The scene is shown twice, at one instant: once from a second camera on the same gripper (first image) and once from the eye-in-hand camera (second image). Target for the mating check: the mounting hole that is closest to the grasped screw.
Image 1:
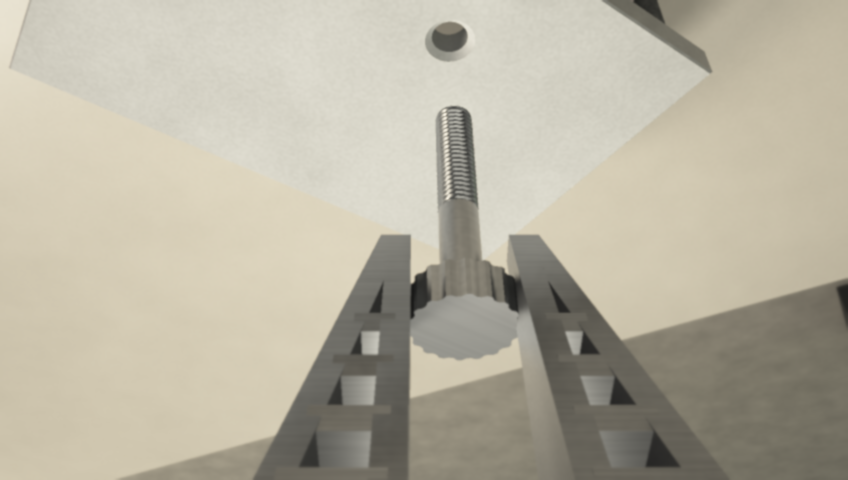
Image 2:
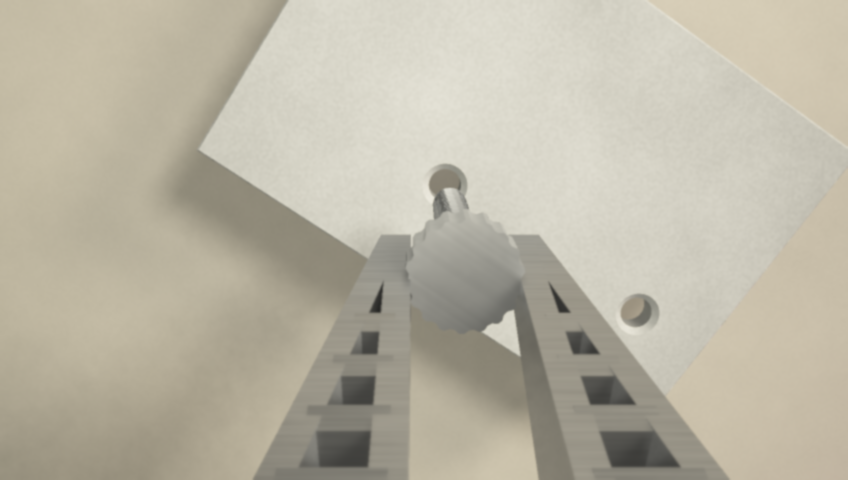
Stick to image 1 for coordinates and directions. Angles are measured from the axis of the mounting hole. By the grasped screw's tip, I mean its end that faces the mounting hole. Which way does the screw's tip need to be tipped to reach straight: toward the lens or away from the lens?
Toward the lens, by 3°.
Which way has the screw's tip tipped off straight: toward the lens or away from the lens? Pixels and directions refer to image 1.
Away from the lens, by 3°.
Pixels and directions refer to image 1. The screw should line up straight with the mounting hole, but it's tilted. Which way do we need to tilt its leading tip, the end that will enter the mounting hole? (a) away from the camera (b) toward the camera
b
